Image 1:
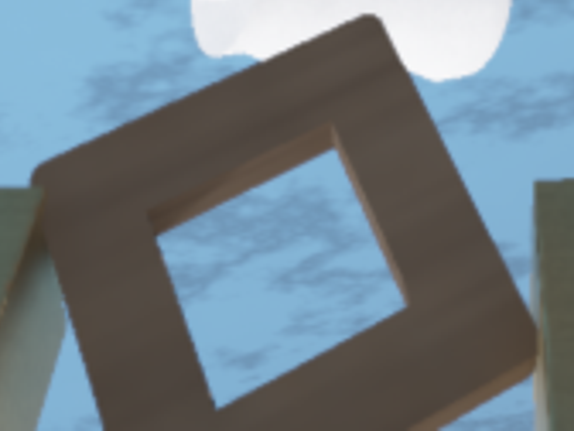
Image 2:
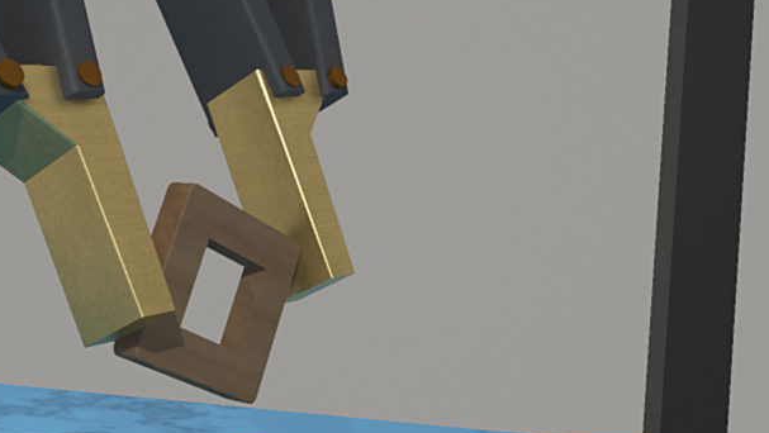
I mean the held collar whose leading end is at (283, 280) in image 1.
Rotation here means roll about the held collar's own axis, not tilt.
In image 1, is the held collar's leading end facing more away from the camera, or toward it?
away
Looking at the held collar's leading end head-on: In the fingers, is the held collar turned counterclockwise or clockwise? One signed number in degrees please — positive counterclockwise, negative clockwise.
-27
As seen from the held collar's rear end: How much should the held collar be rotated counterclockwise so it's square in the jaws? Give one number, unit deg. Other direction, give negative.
-27
